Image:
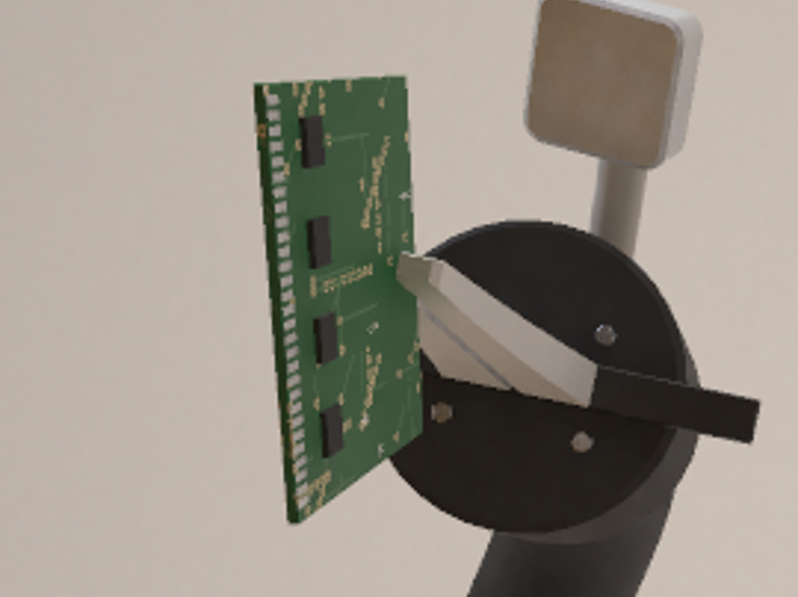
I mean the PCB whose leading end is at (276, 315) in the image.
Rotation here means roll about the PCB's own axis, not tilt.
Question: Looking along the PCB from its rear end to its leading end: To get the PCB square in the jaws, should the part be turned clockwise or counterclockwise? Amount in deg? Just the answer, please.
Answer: 9° counterclockwise
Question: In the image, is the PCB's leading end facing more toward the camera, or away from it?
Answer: toward
